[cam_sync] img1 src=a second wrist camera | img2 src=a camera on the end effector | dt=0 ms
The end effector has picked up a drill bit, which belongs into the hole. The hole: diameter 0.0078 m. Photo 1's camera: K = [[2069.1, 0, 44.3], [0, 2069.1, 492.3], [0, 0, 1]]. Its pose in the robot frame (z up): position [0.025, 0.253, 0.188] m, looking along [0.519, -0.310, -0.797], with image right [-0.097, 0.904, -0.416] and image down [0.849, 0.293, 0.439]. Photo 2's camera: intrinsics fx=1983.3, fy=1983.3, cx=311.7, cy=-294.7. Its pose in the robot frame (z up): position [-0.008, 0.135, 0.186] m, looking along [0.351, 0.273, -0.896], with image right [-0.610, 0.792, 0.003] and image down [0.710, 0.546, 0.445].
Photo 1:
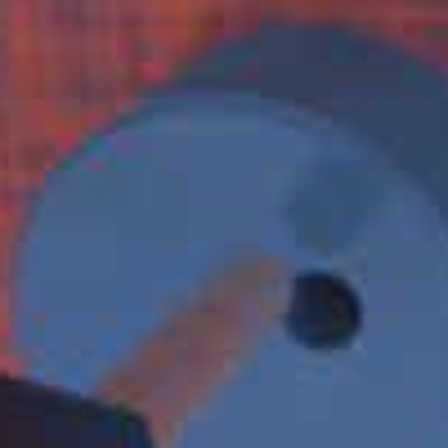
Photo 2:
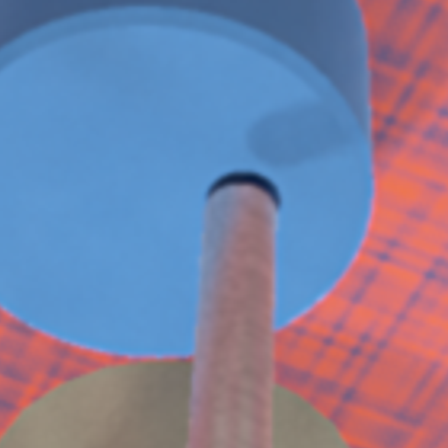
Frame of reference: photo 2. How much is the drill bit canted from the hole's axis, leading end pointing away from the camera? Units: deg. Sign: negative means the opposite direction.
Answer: 0
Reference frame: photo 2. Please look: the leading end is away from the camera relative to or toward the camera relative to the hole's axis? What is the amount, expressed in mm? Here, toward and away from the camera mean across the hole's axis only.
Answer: toward, 6.3 mm
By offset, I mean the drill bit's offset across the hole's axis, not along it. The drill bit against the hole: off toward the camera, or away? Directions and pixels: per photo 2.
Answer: toward the camera
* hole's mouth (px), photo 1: (320, 311)
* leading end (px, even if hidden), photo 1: (255, 283)
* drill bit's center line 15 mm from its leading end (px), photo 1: (191, 351)
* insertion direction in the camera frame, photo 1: [0.42, -0.44, 0.80]
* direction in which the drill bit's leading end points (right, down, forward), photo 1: [0.42, -0.44, 0.80]
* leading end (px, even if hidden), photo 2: (240, 208)
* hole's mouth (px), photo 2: (243, 200)
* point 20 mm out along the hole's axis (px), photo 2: (237, 341)
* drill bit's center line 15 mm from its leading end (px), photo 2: (235, 318)
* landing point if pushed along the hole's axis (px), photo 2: (242, 151)
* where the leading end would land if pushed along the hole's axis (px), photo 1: (288, 248)
